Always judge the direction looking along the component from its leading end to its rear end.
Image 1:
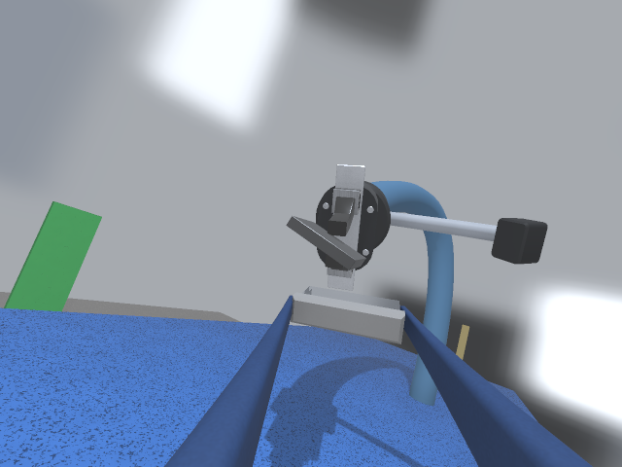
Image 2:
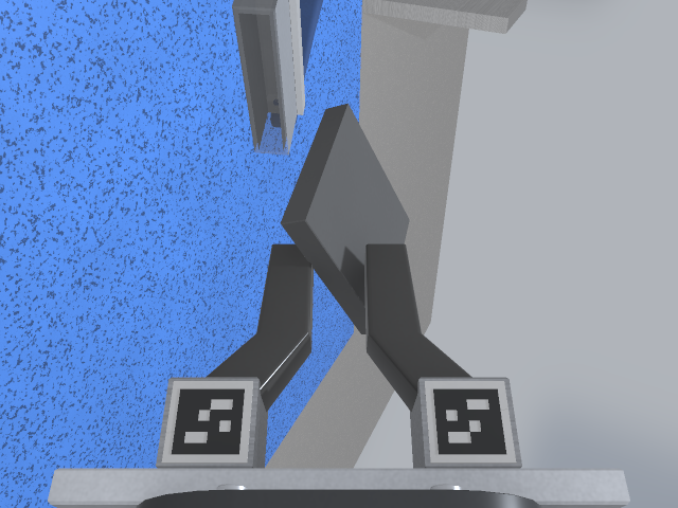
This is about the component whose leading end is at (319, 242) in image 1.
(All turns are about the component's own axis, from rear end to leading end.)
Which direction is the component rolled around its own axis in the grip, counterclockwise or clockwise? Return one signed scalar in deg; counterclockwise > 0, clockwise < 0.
-26.1
